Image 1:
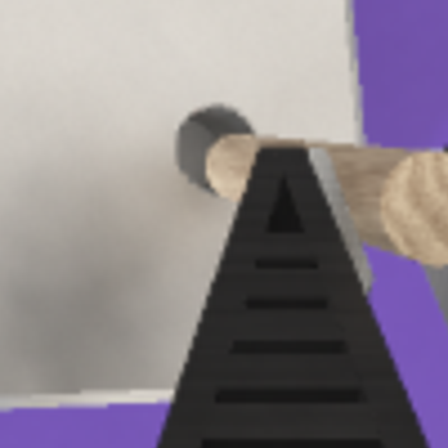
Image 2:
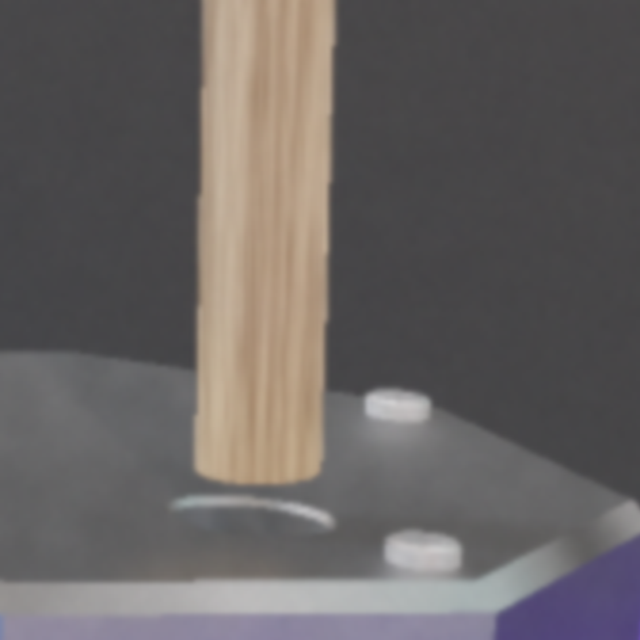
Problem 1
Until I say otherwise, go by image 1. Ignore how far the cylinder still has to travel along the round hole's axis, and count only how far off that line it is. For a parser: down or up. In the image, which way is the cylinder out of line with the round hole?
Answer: down

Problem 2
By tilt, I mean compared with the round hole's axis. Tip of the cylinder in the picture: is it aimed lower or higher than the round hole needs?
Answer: higher

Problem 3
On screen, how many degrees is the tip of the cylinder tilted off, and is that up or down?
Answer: 5°, up

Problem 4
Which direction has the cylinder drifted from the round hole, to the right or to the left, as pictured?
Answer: It has drifted to the right.

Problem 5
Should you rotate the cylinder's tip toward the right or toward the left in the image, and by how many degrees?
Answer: Toward the left, 3°

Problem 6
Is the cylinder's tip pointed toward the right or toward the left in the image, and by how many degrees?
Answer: Toward the right, 3°

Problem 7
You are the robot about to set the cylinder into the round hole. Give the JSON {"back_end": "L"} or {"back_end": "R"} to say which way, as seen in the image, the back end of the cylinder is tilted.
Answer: {"back_end": "L"}
